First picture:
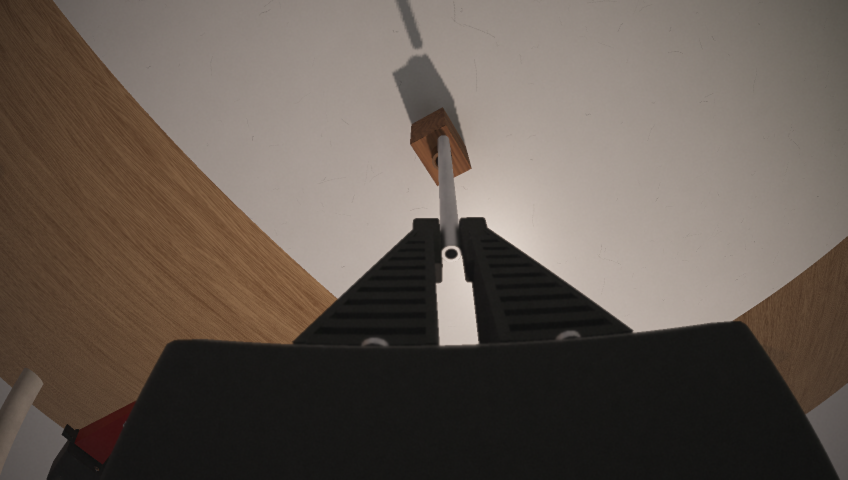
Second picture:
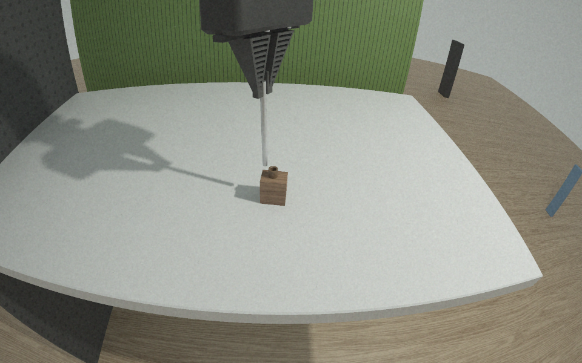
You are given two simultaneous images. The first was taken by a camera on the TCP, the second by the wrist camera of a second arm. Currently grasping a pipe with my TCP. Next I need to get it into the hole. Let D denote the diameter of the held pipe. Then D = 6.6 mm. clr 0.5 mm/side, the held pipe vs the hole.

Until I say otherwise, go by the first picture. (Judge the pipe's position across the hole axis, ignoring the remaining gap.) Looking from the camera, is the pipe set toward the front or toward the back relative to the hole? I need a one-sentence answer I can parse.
It is set toward the front.
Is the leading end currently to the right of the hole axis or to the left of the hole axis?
right
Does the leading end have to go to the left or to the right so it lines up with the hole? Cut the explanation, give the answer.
left
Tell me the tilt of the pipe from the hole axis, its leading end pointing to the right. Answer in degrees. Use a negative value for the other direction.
1
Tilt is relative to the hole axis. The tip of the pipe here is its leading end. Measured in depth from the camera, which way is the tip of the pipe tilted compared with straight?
Away from the camera
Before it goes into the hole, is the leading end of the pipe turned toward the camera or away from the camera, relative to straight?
away
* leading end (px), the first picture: (443, 140)
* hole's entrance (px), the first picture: (442, 161)
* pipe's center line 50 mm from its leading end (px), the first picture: (446, 178)
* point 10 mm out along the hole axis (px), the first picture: (443, 168)
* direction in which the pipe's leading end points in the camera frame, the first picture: [0.02, -0.55, 0.83]
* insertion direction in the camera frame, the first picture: [-0.01, -0.58, 0.82]
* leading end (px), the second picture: (265, 164)
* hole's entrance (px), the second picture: (273, 168)
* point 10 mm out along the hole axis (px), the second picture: (273, 162)
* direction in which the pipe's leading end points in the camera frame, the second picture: [-0.02, 0.76, 0.65]
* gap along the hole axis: 0.3 mm
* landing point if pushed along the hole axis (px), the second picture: (265, 164)
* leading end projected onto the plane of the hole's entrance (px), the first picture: (443, 140)
